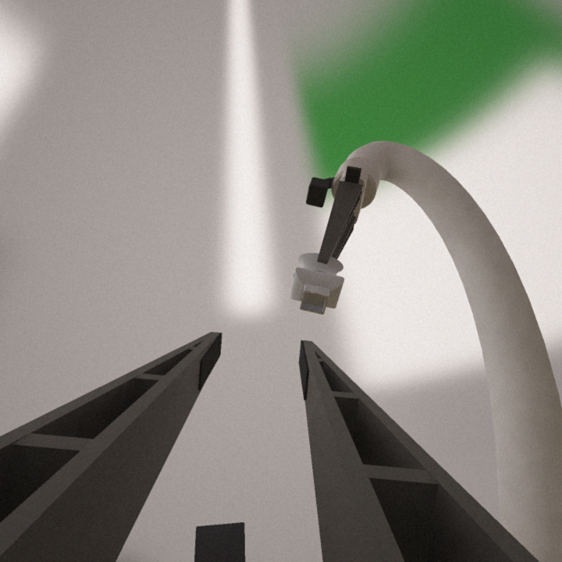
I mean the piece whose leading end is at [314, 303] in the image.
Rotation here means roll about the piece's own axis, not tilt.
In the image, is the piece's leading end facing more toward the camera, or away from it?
Toward

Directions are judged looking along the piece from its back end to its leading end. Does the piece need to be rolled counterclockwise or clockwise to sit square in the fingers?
Clockwise
